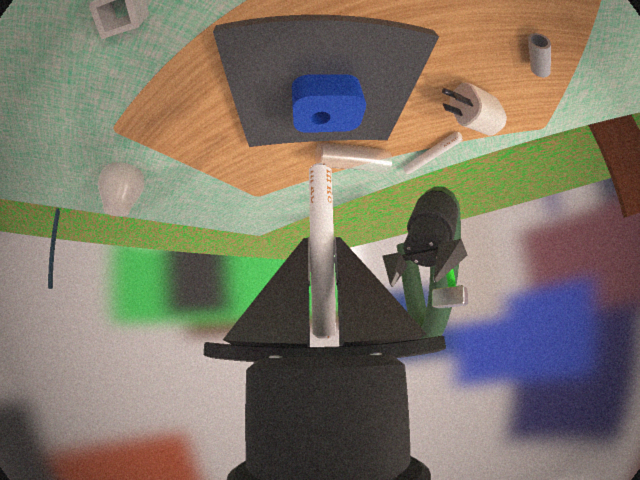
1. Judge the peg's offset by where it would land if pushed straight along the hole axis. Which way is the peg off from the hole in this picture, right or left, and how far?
Left, 4.1 mm
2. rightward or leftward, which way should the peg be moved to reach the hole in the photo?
rightward
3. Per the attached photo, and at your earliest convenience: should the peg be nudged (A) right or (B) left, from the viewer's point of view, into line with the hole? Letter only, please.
A
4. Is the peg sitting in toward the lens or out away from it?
in
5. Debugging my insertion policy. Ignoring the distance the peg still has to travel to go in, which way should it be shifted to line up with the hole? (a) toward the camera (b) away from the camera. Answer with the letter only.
b
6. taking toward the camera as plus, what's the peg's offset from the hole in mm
+12.2 mm
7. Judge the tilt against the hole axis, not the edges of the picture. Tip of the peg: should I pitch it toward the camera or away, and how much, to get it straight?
Away, 6°
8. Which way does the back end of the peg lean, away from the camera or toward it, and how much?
Away from the camera, 6 degrees.
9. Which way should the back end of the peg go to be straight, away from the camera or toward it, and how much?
Toward the camera, 6 degrees.
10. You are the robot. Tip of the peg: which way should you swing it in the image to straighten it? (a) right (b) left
b
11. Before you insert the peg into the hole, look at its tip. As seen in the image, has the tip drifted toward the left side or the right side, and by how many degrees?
The right side, 5 degrees
